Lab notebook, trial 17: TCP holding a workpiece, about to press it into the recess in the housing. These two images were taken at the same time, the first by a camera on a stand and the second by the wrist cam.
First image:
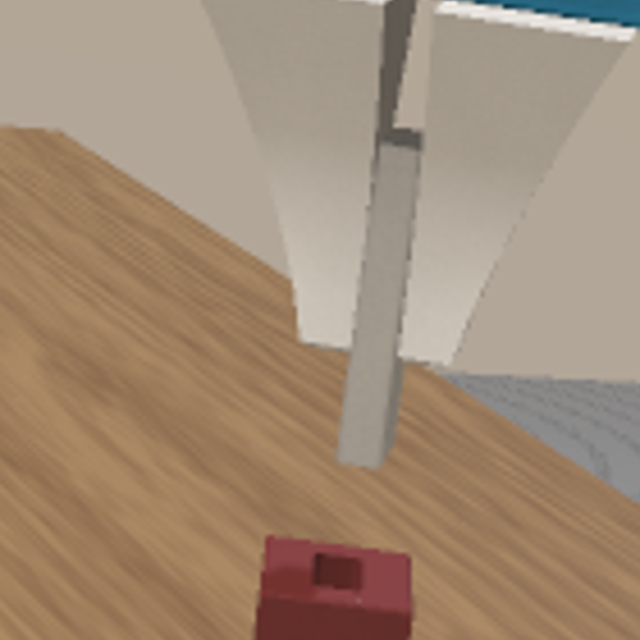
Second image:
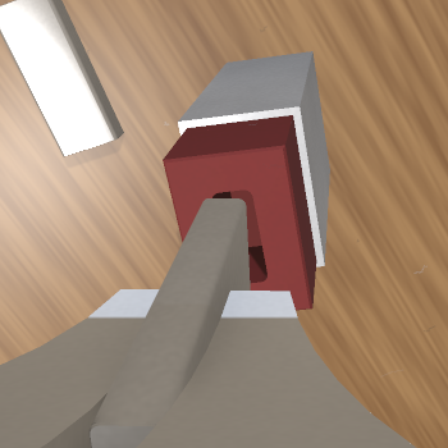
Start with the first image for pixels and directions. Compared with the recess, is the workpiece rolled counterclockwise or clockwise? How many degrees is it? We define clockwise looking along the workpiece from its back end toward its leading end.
Clockwise, 8°
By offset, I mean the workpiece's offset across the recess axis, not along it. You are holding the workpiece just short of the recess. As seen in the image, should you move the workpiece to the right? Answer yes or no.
No
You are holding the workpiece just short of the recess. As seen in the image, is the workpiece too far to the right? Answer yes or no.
Yes
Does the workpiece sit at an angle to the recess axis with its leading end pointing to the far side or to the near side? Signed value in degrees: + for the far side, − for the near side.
0
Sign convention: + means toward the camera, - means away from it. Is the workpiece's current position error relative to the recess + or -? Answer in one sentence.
The error is -.
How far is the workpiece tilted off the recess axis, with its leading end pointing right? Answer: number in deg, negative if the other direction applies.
0
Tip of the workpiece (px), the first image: [364, 453]
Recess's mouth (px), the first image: [338, 572]
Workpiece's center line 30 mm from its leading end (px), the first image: [398, 207]
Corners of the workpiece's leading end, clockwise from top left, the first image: [350, 437], [394, 444], [379, 470], [334, 462]
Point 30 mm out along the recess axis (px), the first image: [371, 330]
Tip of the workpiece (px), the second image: [227, 251]
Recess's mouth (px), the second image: [240, 238]
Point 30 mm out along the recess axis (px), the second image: [198, 368]
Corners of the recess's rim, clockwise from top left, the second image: [210, 193], [251, 189], [269, 281], [230, 285]
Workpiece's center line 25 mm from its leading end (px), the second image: [180, 383]
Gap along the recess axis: 14 mm
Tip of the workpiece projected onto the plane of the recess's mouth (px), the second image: [243, 206]
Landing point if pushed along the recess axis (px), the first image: [349, 562]
